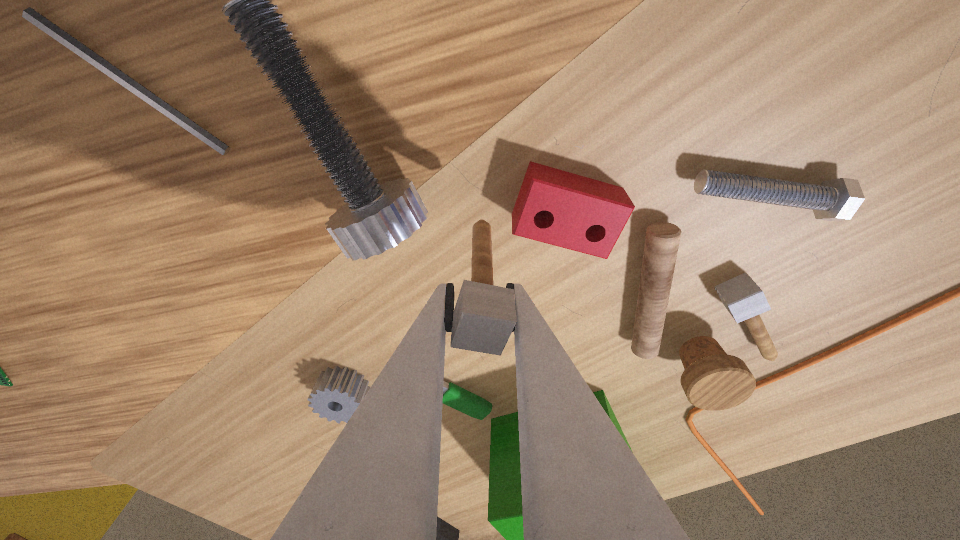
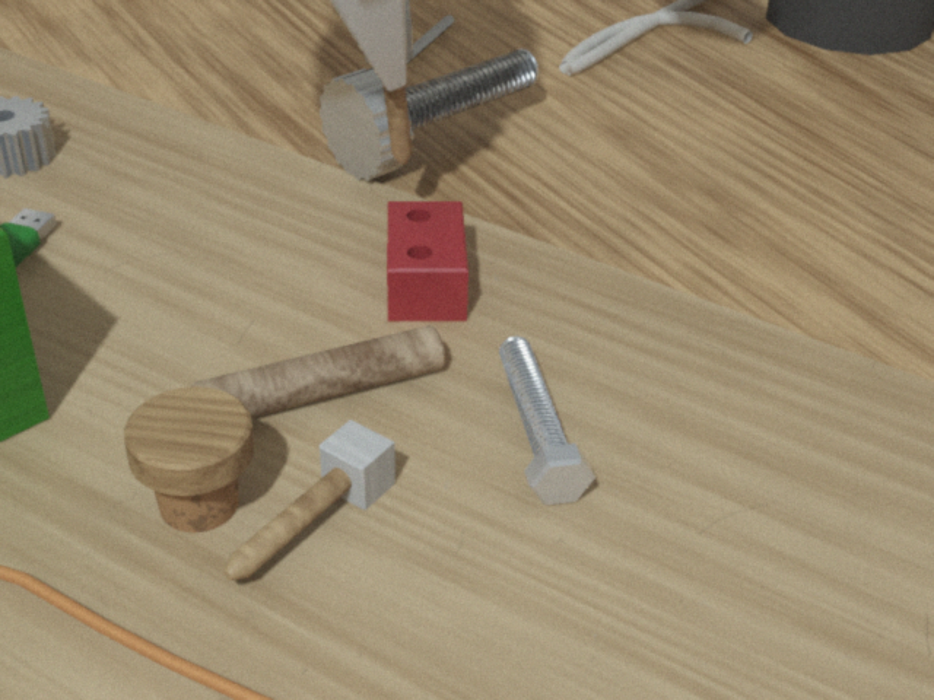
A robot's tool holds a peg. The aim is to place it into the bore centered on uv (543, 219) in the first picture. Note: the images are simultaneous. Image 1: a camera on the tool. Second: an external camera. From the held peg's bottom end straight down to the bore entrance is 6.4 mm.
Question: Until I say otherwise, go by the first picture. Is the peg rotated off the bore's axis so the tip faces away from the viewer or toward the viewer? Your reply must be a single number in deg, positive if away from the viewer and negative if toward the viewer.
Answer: -7
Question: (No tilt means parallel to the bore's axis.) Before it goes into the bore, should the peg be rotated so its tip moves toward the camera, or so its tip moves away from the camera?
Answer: It should be rotated so its tip moves away from the camera.
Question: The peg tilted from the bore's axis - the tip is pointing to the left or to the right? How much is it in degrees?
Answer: 3 degrees left
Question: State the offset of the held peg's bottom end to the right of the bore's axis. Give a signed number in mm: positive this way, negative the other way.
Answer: -24.1
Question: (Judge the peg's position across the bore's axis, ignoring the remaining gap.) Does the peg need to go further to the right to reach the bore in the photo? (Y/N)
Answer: Y
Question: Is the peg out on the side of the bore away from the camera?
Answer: No
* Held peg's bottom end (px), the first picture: x=481, y=222
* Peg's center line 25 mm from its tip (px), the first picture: x=482, y=263
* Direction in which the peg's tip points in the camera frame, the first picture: [0.00, -0.65, 0.76]
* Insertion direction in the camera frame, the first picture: [0.05, -0.56, 0.83]
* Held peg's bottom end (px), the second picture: x=403, y=162
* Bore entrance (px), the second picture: x=418, y=215
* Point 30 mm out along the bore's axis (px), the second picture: x=418, y=133
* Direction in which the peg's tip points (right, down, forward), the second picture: [0.07, 0.74, 0.67]
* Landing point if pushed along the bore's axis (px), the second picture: x=403, y=178
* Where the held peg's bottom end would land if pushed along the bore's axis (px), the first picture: x=482, y=214
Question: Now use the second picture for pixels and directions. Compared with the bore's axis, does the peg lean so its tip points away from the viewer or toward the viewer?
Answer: Away
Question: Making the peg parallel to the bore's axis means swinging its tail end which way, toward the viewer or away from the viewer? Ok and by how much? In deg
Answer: 5 degrees away
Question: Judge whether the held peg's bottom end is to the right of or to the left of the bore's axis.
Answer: Left
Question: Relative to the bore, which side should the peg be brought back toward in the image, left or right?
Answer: Right
